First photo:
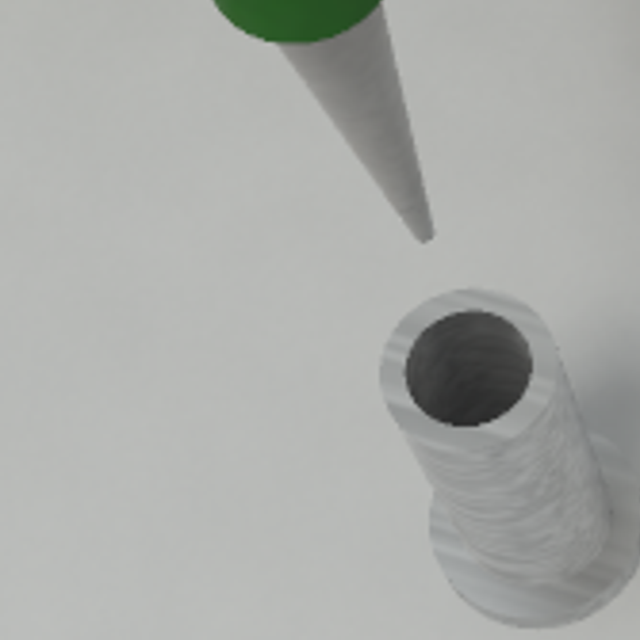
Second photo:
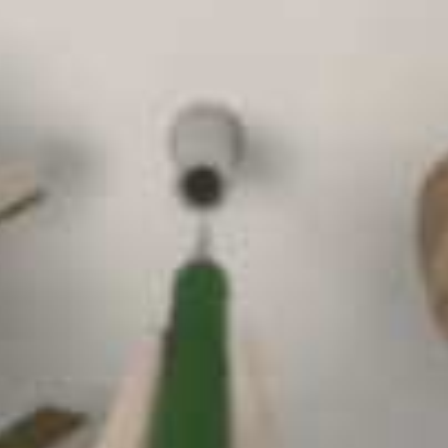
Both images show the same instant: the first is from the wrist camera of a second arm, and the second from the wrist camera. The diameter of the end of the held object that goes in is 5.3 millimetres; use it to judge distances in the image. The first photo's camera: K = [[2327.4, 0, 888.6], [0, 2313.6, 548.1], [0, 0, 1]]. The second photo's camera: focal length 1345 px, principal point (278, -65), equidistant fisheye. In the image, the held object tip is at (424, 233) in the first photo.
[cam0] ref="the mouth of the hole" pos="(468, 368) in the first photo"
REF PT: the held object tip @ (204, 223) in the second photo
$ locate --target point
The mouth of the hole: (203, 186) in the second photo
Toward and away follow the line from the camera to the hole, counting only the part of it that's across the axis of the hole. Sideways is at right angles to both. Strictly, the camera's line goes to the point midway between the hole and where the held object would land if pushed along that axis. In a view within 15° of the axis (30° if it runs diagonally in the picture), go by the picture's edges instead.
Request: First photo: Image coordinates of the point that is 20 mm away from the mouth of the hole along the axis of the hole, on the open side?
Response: (389, 194)
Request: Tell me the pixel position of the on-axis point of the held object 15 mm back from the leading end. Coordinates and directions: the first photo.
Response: (351, 71)
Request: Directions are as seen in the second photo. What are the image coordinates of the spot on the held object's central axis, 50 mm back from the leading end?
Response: (195, 376)
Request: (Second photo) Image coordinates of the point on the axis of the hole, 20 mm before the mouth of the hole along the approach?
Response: (200, 231)
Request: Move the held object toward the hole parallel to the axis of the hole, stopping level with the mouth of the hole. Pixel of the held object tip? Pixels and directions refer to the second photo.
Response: (206, 190)
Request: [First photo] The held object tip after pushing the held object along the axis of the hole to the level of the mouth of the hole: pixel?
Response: (480, 360)
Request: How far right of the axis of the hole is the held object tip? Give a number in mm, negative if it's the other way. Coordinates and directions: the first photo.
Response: +1
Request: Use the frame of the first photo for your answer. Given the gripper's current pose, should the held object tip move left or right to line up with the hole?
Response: left
